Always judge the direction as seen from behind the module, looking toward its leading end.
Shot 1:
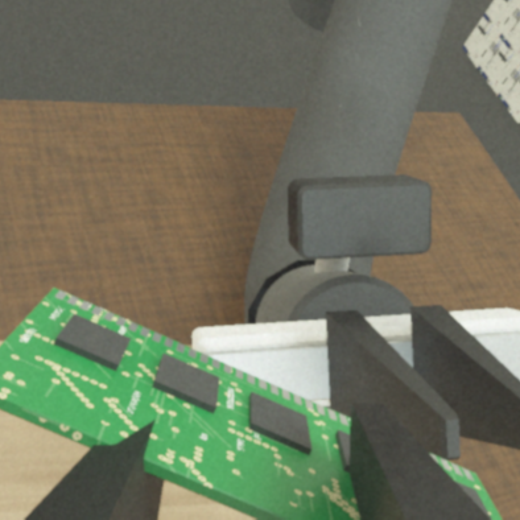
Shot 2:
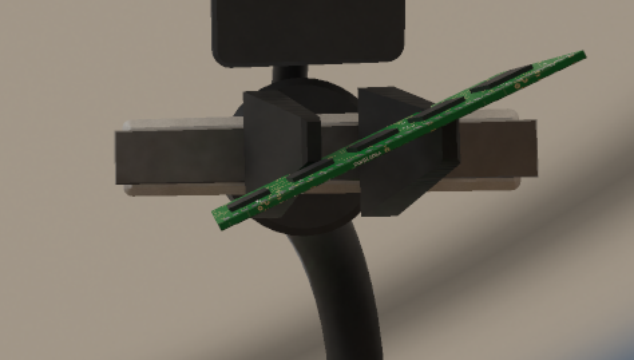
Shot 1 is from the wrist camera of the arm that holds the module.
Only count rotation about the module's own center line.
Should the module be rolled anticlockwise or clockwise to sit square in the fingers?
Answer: anticlockwise
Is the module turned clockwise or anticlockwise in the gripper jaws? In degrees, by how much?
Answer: 24.9 degrees clockwise
